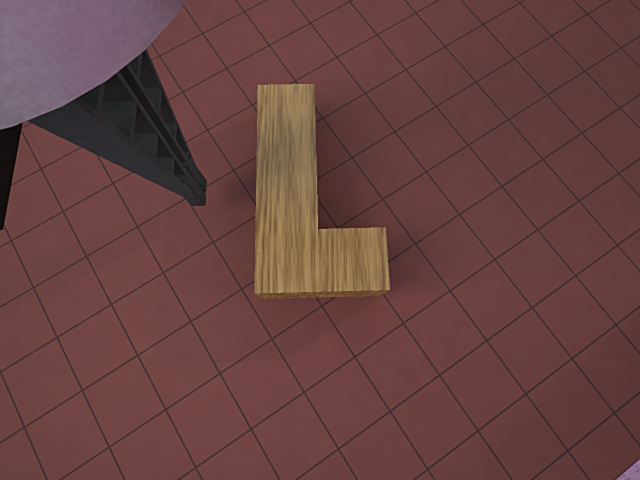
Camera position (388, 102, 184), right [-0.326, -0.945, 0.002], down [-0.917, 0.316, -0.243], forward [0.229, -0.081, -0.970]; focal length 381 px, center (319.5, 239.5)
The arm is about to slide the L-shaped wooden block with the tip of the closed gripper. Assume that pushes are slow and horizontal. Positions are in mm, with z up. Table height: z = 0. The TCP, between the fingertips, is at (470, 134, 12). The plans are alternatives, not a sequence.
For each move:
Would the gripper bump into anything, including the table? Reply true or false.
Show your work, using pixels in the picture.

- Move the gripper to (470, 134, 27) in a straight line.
Path of the gripper's tip: (199, 193) to (188, 180)
Height above the table: 12 mm to 27 mm
Nothing is in the way.
Answer: false

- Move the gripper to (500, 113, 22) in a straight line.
Path of the gripper's tip: (199, 193) to (220, 115)
Height above the table: 12 mm to 22 mm
Nothing is in the way.
Answer: false

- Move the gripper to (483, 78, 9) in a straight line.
Path of the gripper's tip: (199, 193) to (302, 138)
Height above the table: 12 mm to 9 mm
After 31 mm, a finger hits the L-shaped wooden block at (258, 139).
Answer: true
